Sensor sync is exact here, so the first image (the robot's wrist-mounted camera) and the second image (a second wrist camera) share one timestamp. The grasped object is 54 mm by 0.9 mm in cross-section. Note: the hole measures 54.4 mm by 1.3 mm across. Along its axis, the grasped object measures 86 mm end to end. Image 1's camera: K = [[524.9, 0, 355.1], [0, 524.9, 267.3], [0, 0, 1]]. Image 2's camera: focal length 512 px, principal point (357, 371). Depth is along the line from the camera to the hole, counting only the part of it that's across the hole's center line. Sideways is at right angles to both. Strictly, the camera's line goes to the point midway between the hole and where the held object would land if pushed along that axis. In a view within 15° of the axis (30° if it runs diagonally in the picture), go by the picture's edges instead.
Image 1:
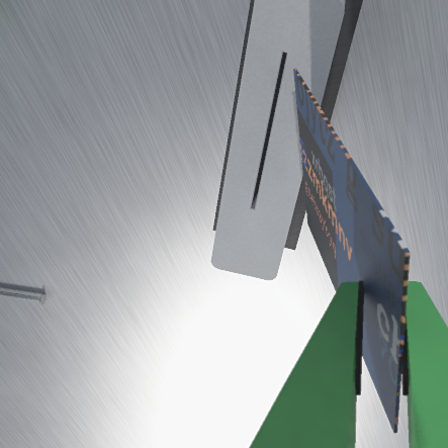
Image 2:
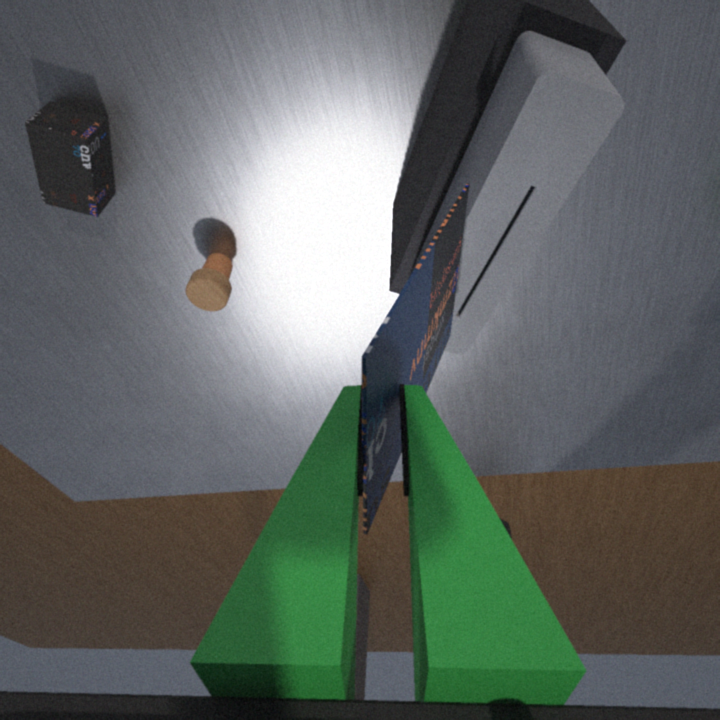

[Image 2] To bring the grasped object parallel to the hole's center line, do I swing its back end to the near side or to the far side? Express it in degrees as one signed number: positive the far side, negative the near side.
12
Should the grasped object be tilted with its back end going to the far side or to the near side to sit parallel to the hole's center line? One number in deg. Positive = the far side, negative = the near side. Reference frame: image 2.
12
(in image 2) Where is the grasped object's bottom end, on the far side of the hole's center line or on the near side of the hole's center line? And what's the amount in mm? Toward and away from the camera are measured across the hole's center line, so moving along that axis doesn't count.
near side, 6 mm
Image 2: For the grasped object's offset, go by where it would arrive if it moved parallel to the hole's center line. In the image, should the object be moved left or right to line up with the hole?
Right
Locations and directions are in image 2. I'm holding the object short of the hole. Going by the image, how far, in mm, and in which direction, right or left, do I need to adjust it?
11 mm, right
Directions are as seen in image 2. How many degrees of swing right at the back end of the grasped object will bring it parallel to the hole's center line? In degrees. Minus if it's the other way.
15
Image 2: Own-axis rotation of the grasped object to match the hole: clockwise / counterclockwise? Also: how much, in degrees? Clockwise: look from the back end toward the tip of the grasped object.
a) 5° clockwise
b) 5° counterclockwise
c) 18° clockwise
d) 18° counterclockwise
c
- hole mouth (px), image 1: (267, 137)
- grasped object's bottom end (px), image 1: (302, 154)
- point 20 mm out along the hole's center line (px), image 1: (258, 161)
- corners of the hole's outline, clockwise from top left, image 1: (282, 55), (286, 56), (254, 207), (251, 206)
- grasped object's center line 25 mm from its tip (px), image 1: (322, 196)
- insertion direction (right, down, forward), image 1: [0.00, -0.55, 0.83]
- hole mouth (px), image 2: (491, 259)
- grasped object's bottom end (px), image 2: (457, 267)
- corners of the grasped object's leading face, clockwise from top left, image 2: (466, 187), (469, 188), (450, 332), (448, 331)
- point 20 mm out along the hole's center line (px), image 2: (498, 297)
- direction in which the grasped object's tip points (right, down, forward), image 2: [0.36, -0.61, 0.71]
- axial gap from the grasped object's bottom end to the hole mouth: 8 mm
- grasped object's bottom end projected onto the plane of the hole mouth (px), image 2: (456, 252)
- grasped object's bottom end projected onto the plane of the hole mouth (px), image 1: (304, 144)
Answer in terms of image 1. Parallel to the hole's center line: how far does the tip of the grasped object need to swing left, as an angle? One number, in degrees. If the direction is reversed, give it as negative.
-19
